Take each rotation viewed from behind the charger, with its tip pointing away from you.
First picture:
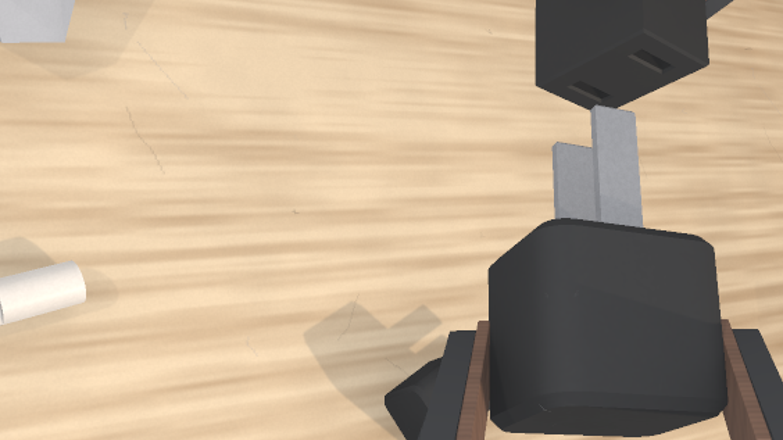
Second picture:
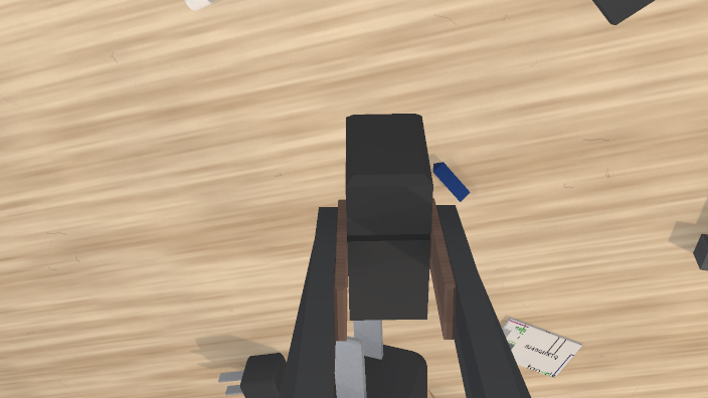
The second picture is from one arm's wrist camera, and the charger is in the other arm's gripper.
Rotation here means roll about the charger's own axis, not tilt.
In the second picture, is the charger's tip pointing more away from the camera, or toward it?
Toward
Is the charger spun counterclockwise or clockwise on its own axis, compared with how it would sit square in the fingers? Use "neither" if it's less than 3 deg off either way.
Clockwise
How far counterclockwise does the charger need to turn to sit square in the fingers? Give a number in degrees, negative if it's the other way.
26
